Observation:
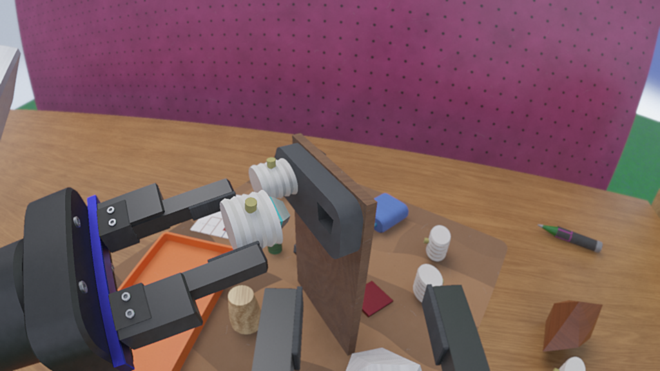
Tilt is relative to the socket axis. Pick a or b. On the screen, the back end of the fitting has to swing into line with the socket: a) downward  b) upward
a
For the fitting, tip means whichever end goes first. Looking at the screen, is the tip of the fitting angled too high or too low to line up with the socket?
Too low
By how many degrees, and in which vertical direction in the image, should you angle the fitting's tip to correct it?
2° up
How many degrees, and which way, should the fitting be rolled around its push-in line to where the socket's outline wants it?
15° counterclockwise.
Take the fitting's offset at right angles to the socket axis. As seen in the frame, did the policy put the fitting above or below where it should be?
Above
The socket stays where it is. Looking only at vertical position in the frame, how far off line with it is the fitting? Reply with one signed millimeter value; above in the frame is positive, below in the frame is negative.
+9.3 mm
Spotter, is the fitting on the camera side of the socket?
Yes
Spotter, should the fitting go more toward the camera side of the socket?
No
